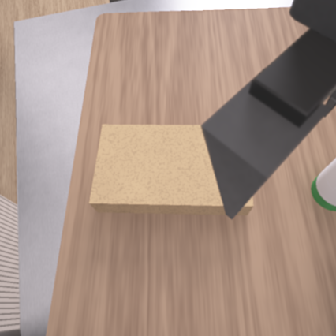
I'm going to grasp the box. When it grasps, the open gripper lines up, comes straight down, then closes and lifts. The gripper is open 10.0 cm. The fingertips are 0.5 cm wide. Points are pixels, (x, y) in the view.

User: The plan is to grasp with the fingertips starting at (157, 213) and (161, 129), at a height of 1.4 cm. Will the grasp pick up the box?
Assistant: Yes
